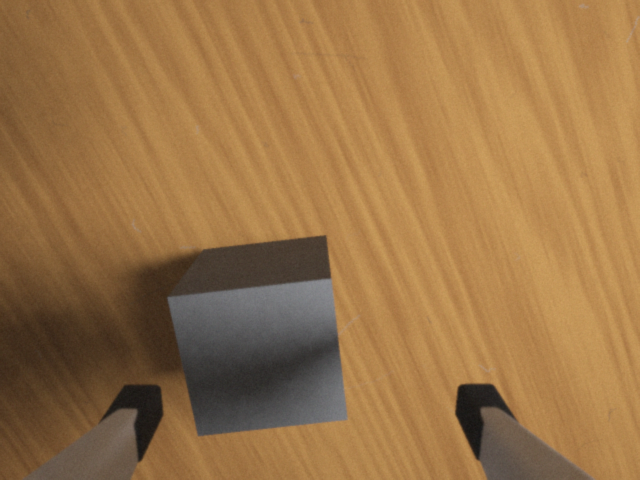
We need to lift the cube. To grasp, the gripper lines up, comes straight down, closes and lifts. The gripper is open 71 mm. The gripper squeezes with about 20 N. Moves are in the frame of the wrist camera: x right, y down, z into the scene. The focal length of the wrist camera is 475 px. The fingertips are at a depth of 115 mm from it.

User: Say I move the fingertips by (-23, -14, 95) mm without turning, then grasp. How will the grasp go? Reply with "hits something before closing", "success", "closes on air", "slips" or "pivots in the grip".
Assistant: success

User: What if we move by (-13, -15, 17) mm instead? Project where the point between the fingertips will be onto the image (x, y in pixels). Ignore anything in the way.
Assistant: (265, 326)

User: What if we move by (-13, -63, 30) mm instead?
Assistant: (269, 160)
